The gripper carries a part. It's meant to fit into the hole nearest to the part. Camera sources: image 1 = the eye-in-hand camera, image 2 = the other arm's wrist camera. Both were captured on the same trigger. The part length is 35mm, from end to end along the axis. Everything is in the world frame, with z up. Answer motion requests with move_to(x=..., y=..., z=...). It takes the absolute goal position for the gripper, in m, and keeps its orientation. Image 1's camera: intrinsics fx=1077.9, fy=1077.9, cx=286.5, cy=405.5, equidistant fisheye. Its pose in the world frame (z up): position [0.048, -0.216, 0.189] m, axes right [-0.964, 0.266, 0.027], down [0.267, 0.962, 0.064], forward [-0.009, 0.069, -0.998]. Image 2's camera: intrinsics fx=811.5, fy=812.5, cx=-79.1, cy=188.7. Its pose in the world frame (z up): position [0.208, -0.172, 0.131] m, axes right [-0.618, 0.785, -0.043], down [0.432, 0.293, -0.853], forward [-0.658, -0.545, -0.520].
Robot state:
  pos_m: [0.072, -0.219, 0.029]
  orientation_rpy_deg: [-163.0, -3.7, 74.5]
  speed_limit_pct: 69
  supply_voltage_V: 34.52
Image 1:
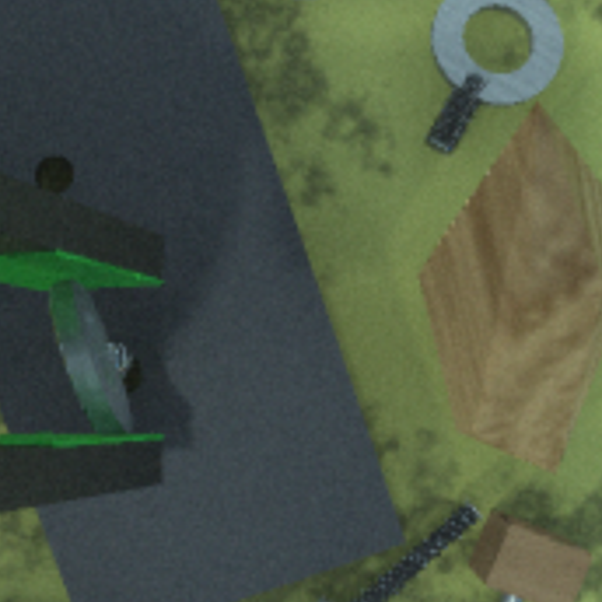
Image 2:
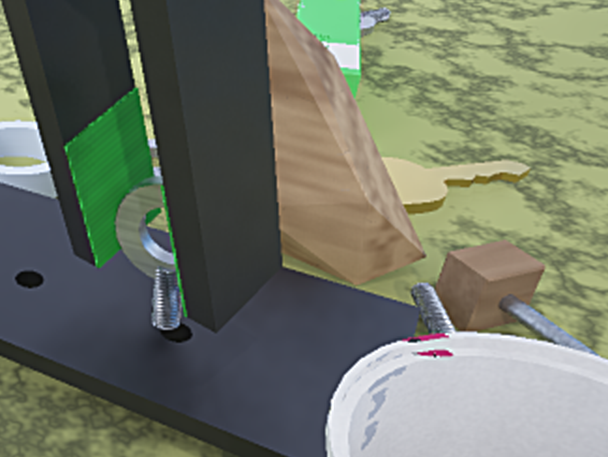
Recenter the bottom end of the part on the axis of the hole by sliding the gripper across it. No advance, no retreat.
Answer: move_to(x=0.071, y=-0.217, z=0.029)

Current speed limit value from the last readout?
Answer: 69%

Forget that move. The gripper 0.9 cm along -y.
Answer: move_to(x=0.072, y=-0.228, z=0.029)
